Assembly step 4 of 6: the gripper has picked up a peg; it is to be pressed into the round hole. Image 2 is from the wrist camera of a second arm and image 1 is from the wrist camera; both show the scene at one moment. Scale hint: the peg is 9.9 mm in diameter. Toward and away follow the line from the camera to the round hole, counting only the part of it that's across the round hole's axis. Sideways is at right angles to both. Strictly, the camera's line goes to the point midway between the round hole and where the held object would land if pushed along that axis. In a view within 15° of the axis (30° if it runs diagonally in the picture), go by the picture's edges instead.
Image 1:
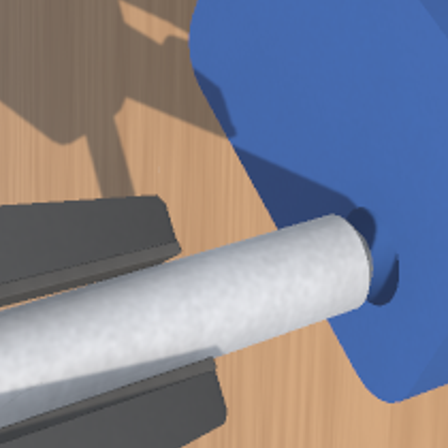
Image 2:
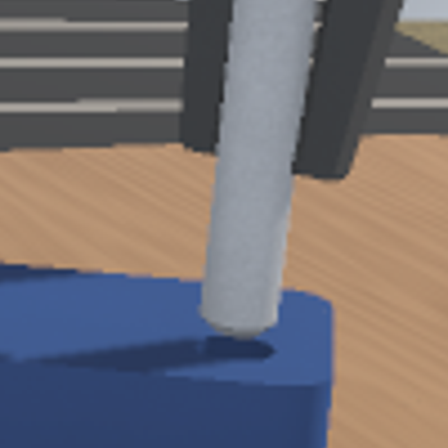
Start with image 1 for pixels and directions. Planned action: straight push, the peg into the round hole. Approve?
No. Shift the peg 0.7 mm away from the camera. Then slide it straight in.
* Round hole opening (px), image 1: (369,256)
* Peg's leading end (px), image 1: (354,257)
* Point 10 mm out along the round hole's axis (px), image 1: (290,278)
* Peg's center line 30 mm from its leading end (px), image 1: (88,342)
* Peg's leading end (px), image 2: (236,329)
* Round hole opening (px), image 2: (234,348)
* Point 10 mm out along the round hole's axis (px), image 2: (241,272)
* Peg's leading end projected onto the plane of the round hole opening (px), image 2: (235,346)
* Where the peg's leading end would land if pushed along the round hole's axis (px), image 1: (372,252)
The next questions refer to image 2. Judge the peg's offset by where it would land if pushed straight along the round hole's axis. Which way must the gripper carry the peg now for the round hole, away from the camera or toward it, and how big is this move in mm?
Toward the camera, 0.7 mm.
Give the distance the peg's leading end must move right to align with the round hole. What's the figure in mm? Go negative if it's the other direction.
-0.1
